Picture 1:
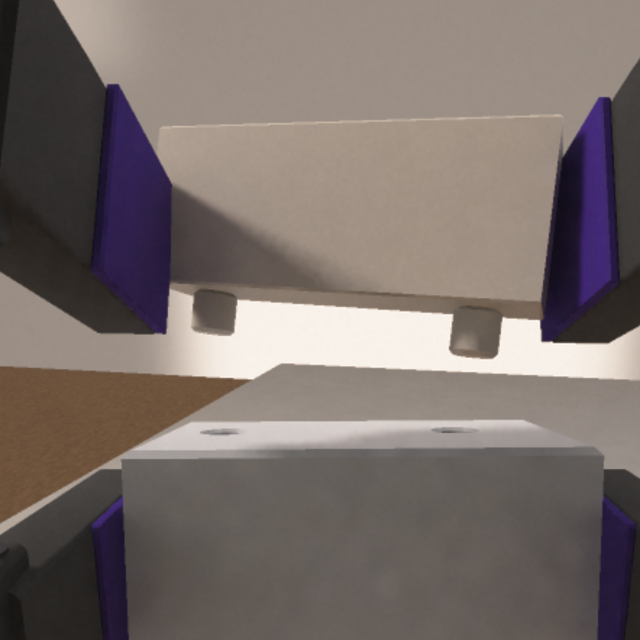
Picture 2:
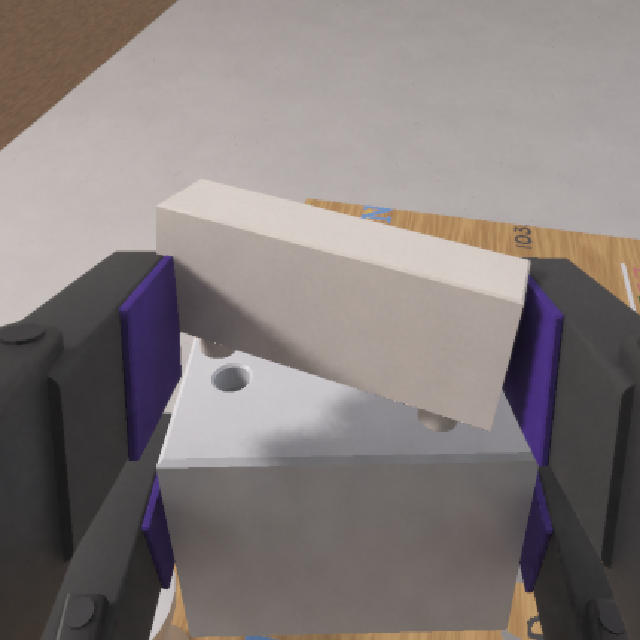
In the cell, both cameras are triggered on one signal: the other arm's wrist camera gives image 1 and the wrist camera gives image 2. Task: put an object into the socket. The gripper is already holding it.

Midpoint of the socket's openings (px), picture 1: (340, 430)
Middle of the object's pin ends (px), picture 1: (333, 344)
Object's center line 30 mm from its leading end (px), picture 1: (355, 145)
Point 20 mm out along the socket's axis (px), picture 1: (339, 321)
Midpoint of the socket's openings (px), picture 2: (329, 375)
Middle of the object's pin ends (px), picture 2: (322, 382)
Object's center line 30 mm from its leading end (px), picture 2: (340, 235)
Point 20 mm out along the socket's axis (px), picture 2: (328, 300)
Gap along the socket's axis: 15.7 mm
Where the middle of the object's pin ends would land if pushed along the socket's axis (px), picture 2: (324, 444)
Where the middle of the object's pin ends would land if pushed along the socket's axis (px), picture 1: (334, 446)

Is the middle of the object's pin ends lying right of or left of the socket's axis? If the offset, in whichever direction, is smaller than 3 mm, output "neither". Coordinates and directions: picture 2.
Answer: neither

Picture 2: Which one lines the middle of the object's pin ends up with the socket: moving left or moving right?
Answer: Right

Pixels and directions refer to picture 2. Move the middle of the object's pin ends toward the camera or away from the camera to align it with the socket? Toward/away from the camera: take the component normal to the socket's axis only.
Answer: Away

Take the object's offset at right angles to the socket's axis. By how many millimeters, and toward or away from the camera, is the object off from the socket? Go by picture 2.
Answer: 18.8 mm toward the camera.

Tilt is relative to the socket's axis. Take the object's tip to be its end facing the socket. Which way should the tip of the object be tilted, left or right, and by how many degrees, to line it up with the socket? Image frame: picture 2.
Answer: Right, 6.9 degrees

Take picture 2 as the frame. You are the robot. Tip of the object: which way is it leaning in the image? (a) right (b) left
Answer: b

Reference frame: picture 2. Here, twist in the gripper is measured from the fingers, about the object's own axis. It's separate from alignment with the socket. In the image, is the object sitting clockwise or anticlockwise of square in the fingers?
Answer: clockwise

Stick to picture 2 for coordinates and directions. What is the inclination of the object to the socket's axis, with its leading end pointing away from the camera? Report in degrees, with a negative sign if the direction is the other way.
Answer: -3.6

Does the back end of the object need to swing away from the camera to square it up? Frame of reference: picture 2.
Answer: No

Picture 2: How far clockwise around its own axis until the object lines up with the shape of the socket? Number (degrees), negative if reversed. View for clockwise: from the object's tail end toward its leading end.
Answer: -20.2

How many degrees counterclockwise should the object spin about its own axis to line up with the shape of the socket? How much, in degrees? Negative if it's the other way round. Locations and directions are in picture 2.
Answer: 20.2

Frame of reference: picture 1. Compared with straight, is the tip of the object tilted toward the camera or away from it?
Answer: The tip is tilted 3.7° toward the camera.
